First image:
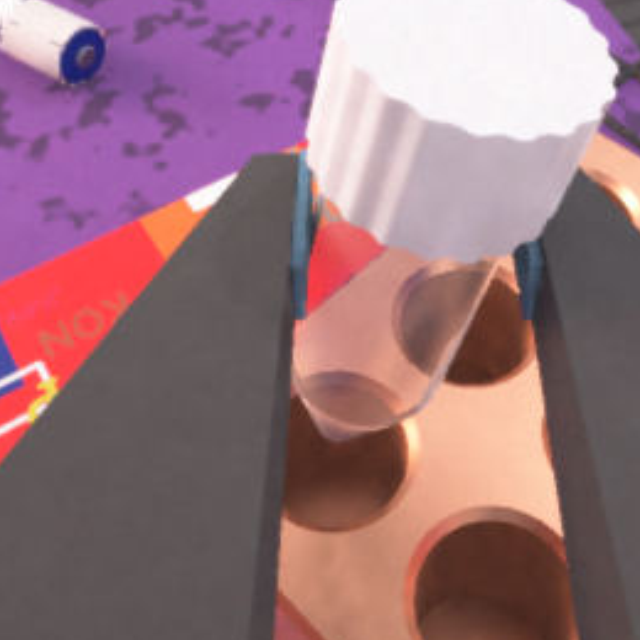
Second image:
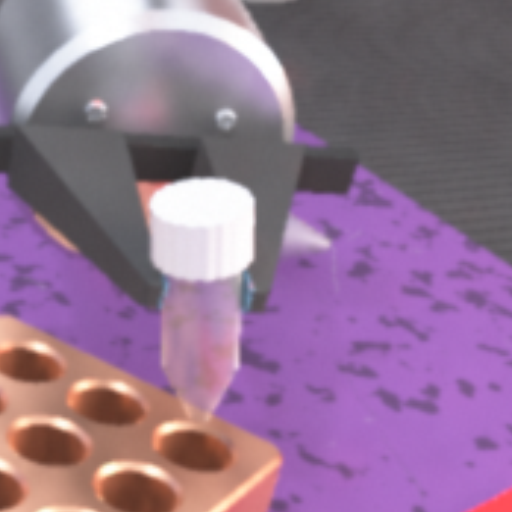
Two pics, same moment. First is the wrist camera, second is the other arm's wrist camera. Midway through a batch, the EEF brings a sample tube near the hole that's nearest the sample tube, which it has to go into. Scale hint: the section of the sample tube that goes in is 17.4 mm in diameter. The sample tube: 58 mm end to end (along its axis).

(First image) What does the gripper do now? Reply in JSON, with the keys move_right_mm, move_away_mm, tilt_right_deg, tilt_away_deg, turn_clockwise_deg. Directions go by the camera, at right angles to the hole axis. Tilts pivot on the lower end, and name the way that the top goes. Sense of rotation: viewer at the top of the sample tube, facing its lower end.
{"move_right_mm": -0.4, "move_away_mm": 1.2, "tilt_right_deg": -12, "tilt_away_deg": -1, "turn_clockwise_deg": 0}
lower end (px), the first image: (336, 424)
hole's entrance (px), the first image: (334, 446)
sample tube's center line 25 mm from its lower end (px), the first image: (382, 298)
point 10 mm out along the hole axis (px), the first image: (332, 406)
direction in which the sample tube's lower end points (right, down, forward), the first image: [-0.21, 0.72, 0.67]
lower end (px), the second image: (199, 416)
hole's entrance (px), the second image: (195, 446)
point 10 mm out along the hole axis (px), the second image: (204, 412)
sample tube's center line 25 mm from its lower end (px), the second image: (200, 330)
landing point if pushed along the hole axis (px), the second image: (192, 443)
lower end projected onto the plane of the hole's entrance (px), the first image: (338, 455)
